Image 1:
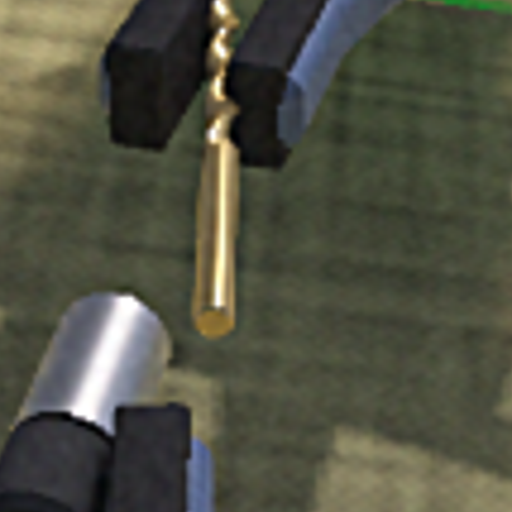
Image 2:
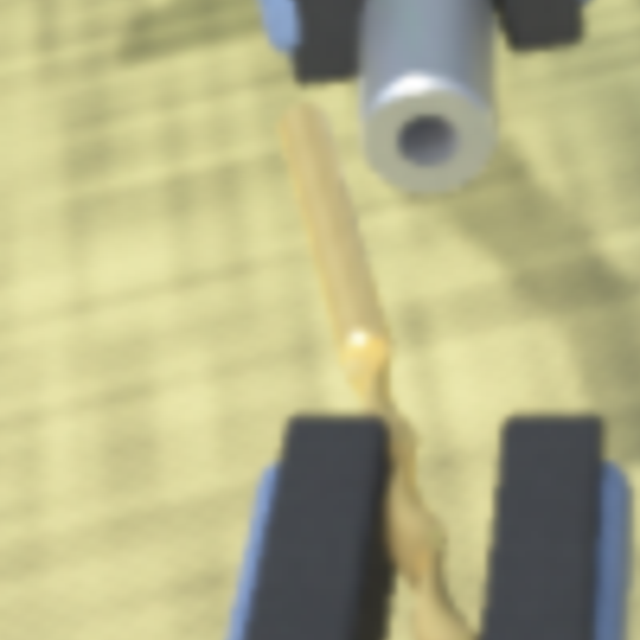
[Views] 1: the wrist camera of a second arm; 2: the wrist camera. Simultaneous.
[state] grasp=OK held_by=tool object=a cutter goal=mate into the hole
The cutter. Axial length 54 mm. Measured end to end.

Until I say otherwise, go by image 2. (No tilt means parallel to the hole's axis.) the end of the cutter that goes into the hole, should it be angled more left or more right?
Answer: right

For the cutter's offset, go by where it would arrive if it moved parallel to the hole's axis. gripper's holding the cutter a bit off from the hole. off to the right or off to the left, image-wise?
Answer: to the left

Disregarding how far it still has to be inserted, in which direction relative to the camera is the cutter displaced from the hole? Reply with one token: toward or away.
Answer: toward
